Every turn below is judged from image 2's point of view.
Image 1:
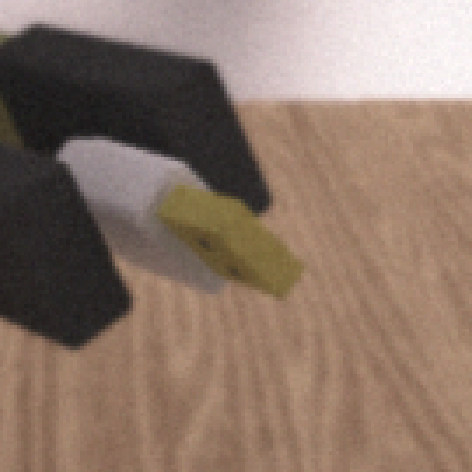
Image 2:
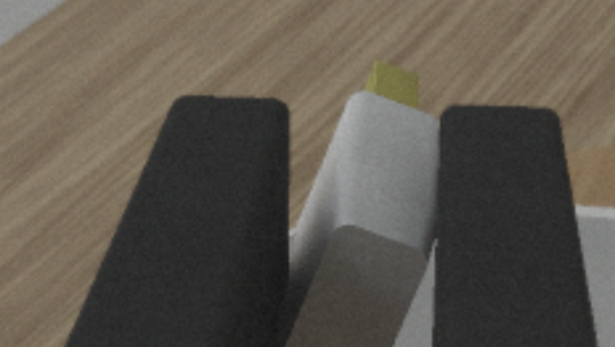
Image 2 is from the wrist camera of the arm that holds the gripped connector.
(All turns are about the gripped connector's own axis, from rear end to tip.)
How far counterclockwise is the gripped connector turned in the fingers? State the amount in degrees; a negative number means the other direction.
-20
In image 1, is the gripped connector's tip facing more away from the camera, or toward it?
toward
